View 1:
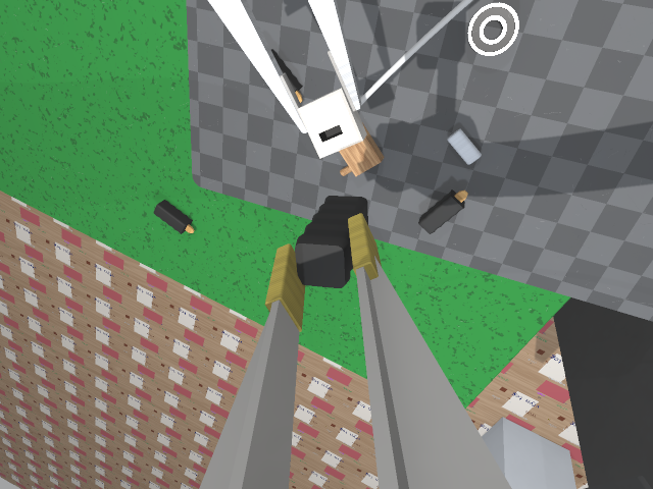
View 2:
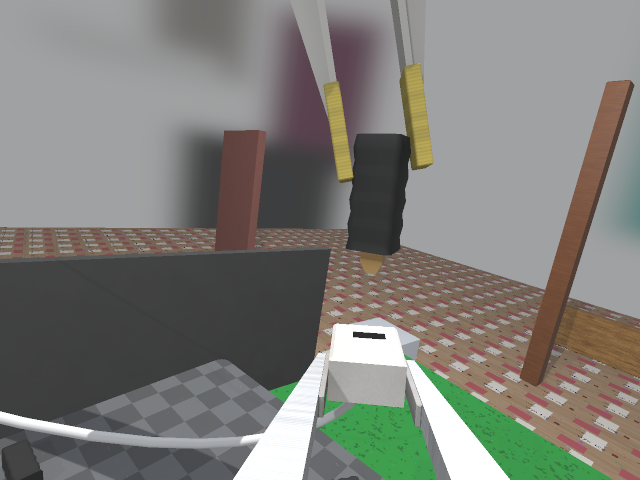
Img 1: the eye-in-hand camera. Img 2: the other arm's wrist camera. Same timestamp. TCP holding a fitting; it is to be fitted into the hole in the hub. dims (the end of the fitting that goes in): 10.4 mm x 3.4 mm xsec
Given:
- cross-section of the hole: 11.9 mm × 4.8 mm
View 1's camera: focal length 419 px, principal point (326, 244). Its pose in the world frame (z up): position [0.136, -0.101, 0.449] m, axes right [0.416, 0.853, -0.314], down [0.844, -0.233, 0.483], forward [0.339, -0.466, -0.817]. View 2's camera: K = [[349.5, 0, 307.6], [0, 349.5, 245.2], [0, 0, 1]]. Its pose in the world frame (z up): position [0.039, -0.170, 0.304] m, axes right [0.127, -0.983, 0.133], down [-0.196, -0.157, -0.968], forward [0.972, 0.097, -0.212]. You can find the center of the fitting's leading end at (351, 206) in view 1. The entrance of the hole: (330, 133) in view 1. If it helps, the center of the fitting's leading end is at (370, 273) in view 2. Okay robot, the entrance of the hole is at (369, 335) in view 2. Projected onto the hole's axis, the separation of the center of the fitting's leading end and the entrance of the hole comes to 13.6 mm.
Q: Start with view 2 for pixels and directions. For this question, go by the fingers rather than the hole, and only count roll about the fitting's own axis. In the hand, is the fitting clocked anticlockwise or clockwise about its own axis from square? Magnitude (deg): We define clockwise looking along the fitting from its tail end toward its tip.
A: clockwise, 22.5 degrees

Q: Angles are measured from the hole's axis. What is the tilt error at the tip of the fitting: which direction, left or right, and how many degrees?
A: Left, 2.2°

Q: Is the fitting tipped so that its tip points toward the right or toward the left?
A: Its tip points toward the left.

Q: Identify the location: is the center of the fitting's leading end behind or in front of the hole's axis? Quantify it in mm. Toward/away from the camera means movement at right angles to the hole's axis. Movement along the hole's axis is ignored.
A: behind, 36.1 mm

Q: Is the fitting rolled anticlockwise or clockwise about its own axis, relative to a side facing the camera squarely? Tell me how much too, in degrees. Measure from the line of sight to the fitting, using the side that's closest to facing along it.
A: clockwise, 17.8 degrees

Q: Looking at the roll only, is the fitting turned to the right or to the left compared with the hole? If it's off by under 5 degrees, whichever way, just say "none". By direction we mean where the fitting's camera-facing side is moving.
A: left

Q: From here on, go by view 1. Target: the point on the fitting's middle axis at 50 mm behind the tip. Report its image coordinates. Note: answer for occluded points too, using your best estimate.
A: (327, 253)

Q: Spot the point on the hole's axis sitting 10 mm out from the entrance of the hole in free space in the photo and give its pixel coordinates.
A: (326, 138)

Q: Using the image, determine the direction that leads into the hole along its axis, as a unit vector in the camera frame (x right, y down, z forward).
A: [0.21, -0.45, 0.87]

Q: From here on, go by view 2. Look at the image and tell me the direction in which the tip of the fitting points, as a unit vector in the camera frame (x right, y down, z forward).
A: [-0.05, 0.98, 0.21]

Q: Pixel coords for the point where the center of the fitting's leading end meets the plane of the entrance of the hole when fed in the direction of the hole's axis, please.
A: (369, 301)

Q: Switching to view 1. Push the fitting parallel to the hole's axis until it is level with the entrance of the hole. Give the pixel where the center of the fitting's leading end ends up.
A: (355, 197)
